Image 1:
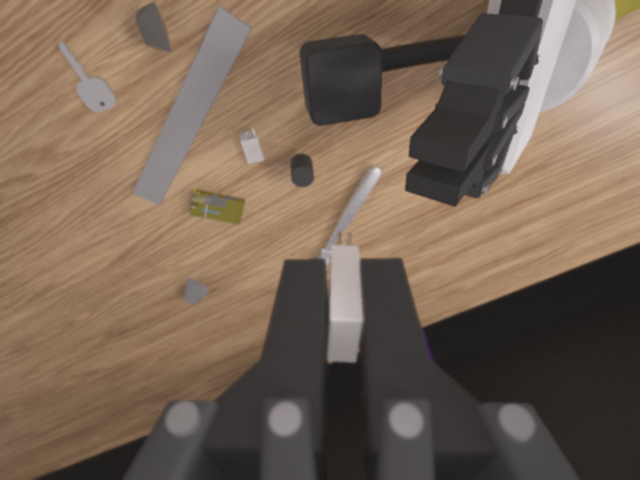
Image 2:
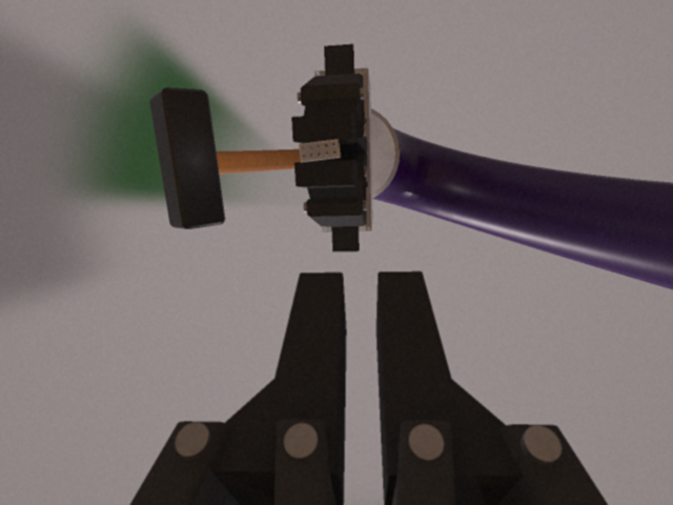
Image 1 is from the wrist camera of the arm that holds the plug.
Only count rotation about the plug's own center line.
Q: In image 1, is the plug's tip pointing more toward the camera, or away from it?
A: away

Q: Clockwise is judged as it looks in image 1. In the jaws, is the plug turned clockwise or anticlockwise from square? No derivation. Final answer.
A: clockwise

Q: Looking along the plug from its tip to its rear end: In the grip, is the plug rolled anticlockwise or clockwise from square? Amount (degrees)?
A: anticlockwise, 4.8°

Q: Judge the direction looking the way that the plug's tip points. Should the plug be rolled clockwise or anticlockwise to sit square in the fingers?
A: anticlockwise

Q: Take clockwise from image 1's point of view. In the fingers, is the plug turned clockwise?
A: yes
